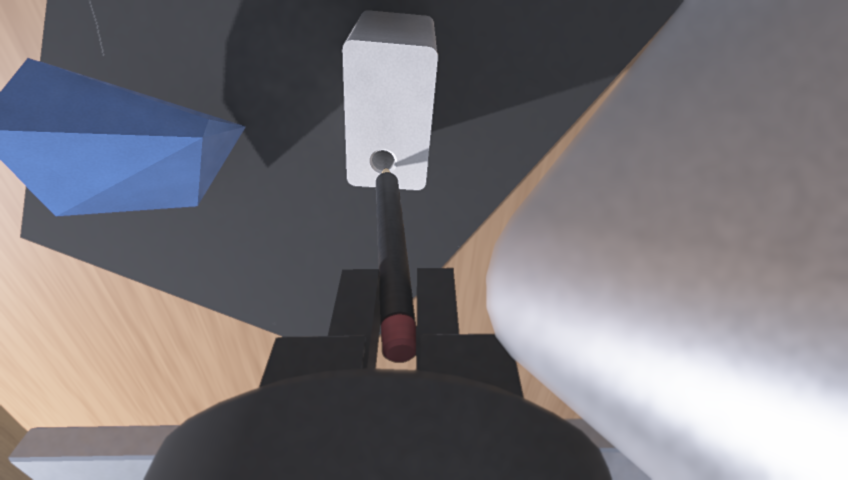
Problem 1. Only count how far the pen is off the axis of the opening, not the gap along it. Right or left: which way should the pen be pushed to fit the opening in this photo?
It should be pushed to the left.
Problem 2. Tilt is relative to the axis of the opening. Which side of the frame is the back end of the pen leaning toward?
Right
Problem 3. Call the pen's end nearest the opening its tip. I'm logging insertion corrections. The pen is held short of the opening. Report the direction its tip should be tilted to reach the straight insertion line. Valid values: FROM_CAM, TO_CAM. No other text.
TO_CAM
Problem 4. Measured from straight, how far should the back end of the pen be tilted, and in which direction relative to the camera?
2°, away from the camera
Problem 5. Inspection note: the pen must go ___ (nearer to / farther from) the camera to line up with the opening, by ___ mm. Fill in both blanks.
Nearer to, 2.4 mm
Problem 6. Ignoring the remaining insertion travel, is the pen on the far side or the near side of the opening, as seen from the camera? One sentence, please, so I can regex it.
It is on the far side.
